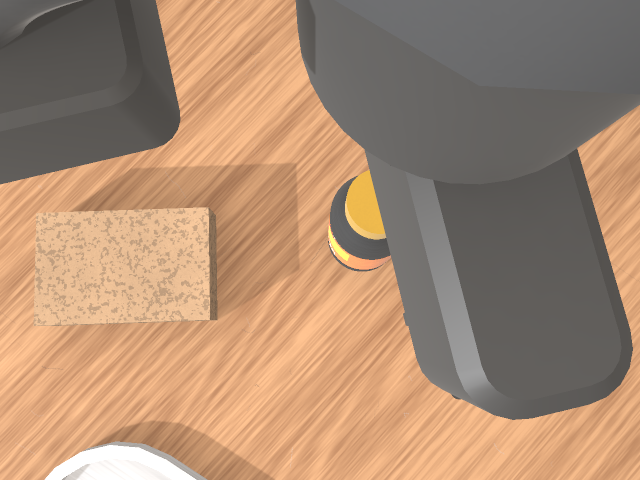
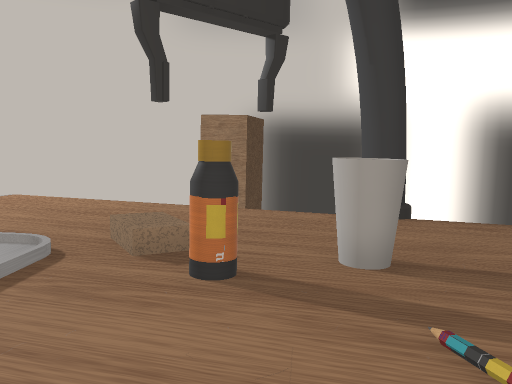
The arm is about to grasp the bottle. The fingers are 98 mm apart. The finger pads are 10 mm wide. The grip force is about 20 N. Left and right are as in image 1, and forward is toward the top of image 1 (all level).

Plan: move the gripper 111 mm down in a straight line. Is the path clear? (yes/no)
no
